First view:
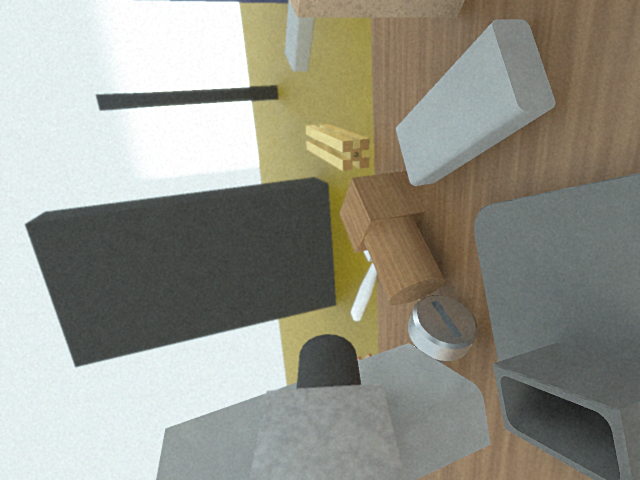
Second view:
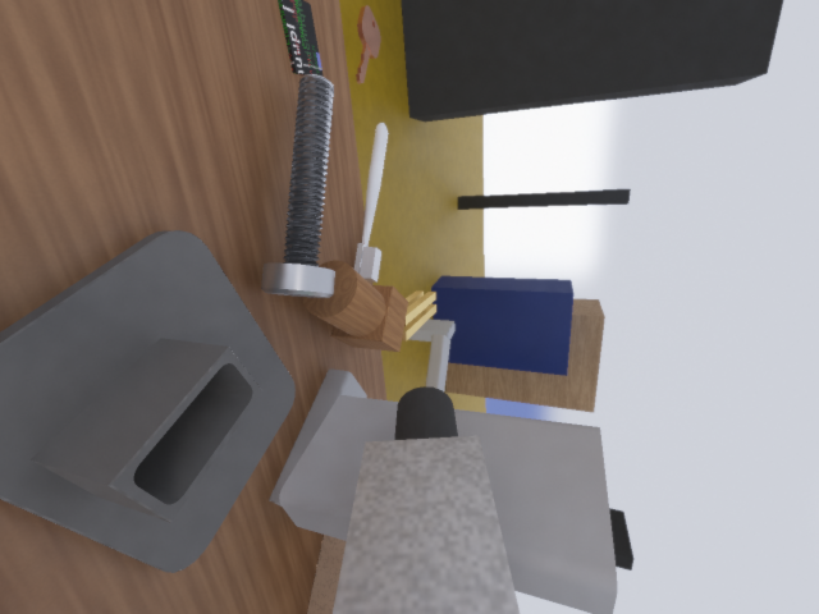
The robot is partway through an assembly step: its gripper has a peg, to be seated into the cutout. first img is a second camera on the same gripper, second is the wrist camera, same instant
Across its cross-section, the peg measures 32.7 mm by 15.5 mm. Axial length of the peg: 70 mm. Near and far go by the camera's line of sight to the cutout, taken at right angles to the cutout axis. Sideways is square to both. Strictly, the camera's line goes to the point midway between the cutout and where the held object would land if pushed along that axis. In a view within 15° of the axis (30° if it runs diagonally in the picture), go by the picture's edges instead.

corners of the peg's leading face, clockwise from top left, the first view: (405, 340), (482, 388), (491, 451), (413, 387)
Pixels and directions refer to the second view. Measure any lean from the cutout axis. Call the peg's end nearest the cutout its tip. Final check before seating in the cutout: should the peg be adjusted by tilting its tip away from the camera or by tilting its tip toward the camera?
It should be adjusted by tilting its tip 3° toward the camera.
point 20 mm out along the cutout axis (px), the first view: (491, 445)
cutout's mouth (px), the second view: (203, 428)
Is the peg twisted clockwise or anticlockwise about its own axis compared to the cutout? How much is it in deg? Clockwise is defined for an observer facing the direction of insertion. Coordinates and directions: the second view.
clockwise, 7°
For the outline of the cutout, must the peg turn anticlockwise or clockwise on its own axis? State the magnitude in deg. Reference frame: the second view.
anticlockwise, 7°
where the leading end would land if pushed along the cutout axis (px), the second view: (244, 437)
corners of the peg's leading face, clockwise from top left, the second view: (342, 390), (356, 424), (300, 531), (275, 497)
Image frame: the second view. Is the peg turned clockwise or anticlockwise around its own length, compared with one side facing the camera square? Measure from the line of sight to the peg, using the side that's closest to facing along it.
clockwise
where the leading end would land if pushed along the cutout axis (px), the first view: (522, 360)
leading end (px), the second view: (322, 454)
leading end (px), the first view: (441, 387)
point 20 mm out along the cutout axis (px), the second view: (263, 442)
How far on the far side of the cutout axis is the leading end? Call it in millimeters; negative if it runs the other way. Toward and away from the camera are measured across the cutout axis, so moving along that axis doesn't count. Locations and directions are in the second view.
16.5
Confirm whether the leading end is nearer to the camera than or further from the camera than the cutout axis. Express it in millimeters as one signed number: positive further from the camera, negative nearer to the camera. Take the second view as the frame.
16.5
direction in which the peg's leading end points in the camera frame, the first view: [0.93, -0.22, 0.28]
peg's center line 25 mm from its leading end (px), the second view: (405, 471)
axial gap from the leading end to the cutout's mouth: 27.6 mm
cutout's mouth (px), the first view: (550, 421)
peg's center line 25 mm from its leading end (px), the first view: (357, 421)
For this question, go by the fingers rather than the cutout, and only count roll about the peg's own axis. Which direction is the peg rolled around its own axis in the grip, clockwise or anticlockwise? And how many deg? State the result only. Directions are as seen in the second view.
anticlockwise, 14°
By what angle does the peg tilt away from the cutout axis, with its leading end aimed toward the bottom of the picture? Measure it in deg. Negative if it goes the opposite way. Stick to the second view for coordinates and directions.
1
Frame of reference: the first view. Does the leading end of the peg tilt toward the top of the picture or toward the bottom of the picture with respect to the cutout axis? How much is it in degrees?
up, 3°
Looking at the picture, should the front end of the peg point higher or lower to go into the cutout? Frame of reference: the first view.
lower
